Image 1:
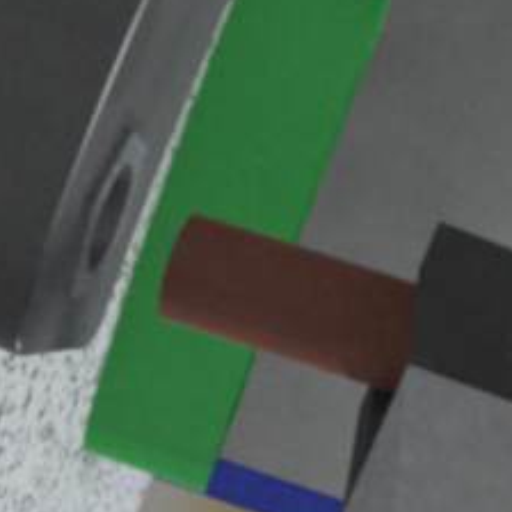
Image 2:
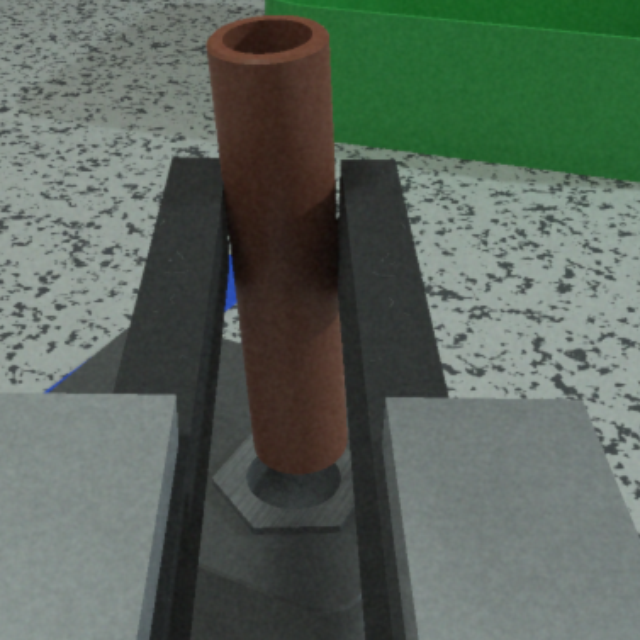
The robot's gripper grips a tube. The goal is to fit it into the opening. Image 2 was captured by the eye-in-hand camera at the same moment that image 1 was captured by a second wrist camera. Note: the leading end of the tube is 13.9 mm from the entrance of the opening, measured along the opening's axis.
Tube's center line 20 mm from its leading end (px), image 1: (300, 304)
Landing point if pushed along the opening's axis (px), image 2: (298, 497)
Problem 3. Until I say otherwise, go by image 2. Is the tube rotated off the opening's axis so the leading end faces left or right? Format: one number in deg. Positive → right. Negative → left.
+4
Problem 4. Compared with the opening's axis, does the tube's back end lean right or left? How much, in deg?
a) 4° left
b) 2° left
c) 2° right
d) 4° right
a
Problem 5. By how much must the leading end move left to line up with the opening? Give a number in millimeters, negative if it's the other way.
+1.1
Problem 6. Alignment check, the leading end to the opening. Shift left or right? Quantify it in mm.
1.1 mm left
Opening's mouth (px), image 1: (110, 217)
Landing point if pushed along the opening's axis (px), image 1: (97, 236)
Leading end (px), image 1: (179, 265)
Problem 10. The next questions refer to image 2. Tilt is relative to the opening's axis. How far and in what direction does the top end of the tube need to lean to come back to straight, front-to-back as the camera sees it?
5° away from the camera
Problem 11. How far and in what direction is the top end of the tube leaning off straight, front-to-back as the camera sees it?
5° toward the camera
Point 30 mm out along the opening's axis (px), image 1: (284, 280)
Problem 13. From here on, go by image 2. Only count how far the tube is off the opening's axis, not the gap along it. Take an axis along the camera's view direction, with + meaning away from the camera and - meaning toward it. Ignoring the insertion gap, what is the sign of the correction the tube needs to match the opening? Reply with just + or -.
+
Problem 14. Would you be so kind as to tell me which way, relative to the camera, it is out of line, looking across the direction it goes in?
Toward the camera
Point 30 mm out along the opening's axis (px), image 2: (296, 348)
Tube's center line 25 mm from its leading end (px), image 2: (291, 332)
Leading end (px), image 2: (300, 440)
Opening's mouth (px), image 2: (293, 476)
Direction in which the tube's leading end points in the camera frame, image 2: [0.07, 0.81, 0.58]
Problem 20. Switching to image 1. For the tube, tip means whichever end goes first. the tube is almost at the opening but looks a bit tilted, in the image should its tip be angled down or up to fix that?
its tip should be angled up.
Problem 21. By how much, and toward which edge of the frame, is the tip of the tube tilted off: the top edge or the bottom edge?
2° toward the bottom edge
